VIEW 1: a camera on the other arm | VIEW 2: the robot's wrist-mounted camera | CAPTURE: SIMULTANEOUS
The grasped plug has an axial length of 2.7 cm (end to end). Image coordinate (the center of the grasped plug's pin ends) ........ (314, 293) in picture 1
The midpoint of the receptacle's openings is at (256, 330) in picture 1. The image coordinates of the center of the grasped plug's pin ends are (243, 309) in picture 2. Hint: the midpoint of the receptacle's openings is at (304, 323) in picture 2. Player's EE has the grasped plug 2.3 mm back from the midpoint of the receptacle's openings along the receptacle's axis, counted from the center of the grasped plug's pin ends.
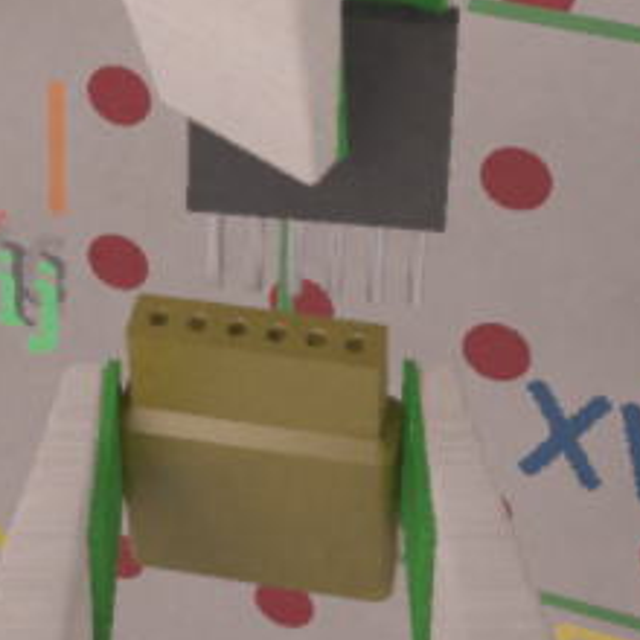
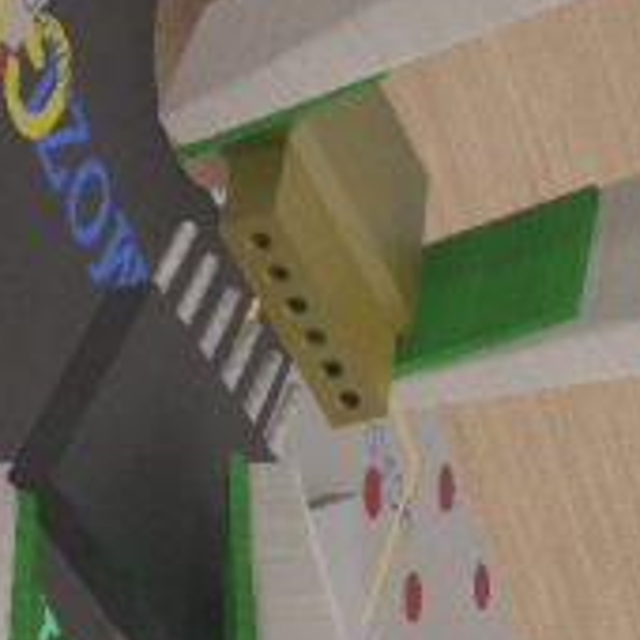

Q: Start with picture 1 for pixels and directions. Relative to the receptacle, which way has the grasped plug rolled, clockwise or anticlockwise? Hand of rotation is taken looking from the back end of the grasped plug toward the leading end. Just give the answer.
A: Anticlockwise
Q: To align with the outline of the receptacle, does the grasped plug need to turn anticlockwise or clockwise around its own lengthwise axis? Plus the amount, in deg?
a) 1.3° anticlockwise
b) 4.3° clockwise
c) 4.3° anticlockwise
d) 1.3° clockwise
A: b
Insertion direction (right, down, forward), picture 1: [0.03, 0.83, 0.55]
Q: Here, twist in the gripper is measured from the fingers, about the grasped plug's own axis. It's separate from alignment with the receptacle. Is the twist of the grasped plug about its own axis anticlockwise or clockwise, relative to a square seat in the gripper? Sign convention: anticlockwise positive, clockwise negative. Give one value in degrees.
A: 32.7
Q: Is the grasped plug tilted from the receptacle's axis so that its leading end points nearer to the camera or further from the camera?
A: Nearer
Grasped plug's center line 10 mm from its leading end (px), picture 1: (318, 192)
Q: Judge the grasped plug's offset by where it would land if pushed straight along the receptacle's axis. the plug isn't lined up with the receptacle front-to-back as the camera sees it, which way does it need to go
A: forward, toward the camera
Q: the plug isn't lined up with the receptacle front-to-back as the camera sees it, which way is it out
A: back, away from the camera
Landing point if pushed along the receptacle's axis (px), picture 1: (314, 311)
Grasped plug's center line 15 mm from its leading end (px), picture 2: (173, 454)
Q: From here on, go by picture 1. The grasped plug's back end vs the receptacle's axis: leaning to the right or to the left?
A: Right
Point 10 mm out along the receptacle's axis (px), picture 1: (253, 247)
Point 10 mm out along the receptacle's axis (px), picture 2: (290, 412)
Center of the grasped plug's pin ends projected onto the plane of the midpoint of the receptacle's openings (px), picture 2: (246, 290)
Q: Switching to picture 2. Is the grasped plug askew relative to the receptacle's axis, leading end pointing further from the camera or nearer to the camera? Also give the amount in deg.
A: Nearer, 7.6°
